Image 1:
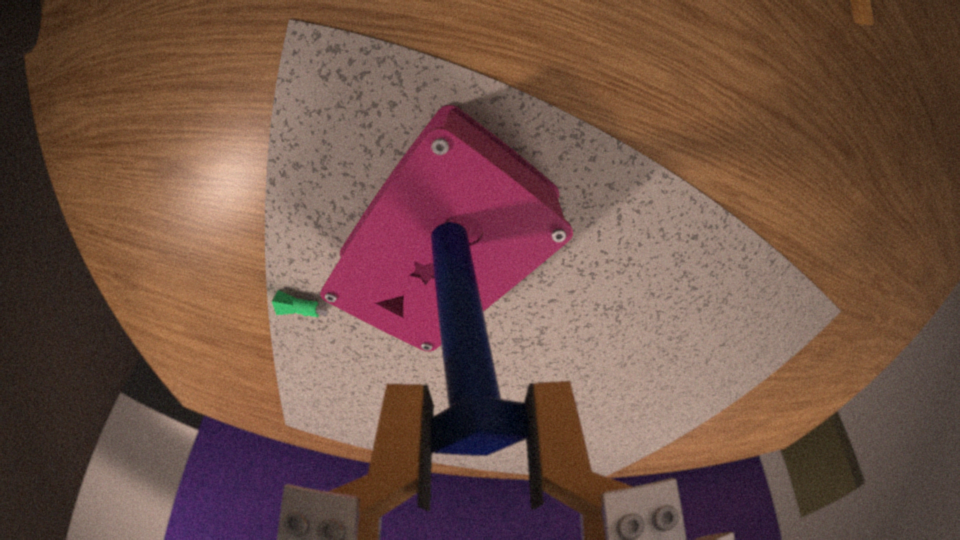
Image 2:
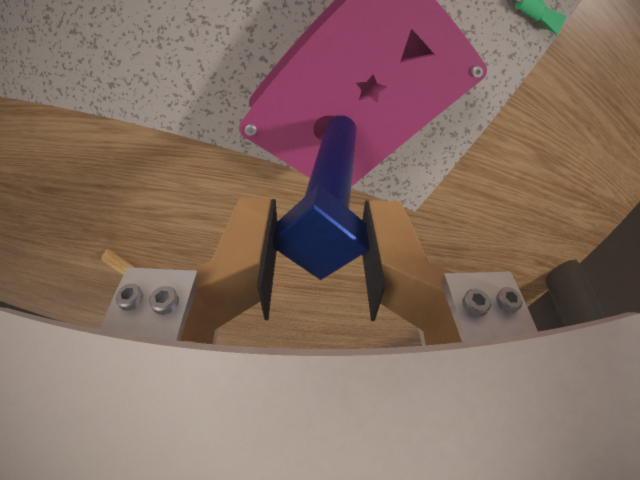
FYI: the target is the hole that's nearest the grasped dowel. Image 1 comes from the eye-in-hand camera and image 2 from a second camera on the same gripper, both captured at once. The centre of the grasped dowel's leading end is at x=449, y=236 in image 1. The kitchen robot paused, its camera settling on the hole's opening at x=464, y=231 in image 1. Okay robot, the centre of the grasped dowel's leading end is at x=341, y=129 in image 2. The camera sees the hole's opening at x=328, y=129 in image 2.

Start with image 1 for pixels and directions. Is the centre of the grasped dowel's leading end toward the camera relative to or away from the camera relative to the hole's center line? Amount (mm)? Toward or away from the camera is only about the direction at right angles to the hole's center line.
2 mm away
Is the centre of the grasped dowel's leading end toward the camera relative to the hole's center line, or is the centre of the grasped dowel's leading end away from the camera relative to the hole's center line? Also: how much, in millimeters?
2 mm away
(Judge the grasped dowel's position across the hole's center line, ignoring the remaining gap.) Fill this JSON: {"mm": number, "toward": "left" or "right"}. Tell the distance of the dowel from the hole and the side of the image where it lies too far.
{"mm": 5, "toward": "left"}
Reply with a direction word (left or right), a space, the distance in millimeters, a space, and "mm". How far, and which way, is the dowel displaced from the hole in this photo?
left 5 mm
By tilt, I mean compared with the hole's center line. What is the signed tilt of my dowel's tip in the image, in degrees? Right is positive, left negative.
-11°
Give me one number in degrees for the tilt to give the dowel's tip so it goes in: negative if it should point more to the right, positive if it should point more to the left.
-11°
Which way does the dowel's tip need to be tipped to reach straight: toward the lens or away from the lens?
Away from the lens, by 5°.
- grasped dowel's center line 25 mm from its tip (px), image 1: x=456, y=288
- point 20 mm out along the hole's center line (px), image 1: x=460, y=267
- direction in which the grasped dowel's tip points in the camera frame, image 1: [-0.16, -0.72, 0.67]
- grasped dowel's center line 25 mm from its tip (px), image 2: x=336, y=154
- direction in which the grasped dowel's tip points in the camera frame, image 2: [0.13, -0.68, 0.72]
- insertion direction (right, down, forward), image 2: [-0.04, -0.76, 0.65]
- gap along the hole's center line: 2 mm
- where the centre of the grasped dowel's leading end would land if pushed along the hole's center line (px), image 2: x=340, y=127
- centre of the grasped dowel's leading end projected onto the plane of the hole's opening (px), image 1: x=449, y=233
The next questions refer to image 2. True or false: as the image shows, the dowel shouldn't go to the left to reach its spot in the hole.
False
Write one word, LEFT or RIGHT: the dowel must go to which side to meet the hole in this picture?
LEFT
